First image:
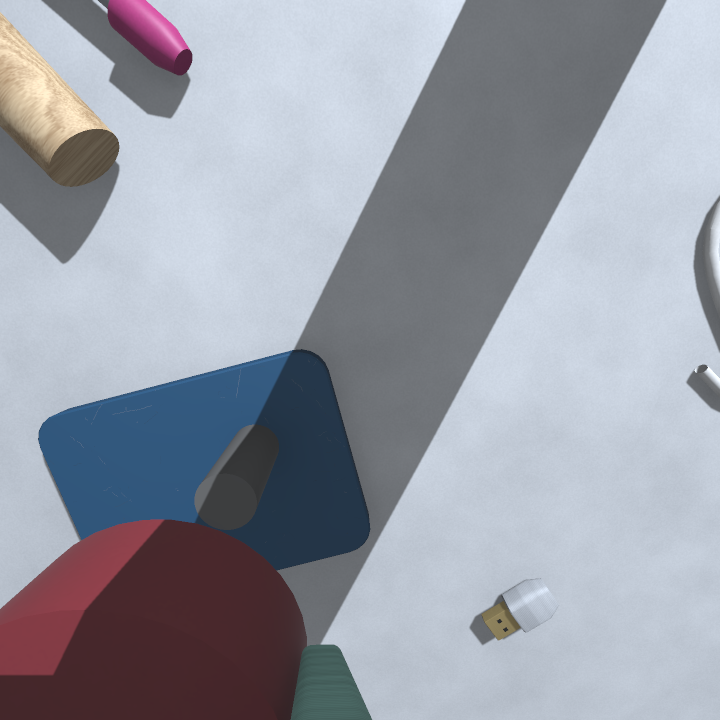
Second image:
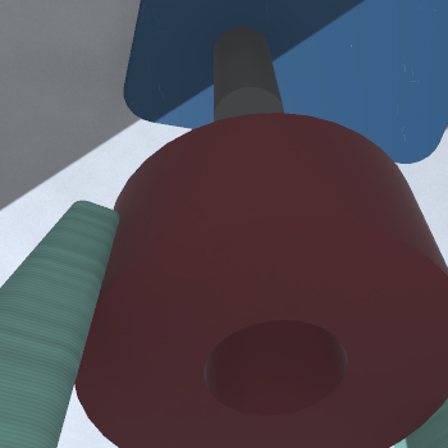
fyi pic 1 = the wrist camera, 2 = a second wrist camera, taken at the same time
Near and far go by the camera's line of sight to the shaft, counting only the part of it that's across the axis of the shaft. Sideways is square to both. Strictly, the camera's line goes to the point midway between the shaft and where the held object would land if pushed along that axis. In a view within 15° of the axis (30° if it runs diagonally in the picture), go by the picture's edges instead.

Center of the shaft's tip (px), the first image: (225, 502)
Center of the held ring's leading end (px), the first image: (167, 648)
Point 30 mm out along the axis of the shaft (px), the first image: (182, 581)
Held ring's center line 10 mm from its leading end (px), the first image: (138, 704)
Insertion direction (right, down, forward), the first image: [-0.03, -0.19, 0.98]
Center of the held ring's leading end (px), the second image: (265, 240)
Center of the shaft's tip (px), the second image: (249, 118)
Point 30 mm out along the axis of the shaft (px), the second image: (259, 205)
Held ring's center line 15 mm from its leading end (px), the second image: (273, 330)
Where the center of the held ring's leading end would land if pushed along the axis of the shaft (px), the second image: (248, 105)
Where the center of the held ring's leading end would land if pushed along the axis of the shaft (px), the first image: (233, 512)

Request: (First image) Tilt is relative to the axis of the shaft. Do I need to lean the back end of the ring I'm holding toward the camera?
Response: No.

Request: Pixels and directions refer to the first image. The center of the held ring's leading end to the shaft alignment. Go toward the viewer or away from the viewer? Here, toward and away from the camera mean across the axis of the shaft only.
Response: Toward

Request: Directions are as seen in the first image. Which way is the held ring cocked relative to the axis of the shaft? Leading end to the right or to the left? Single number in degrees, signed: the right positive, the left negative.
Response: 1
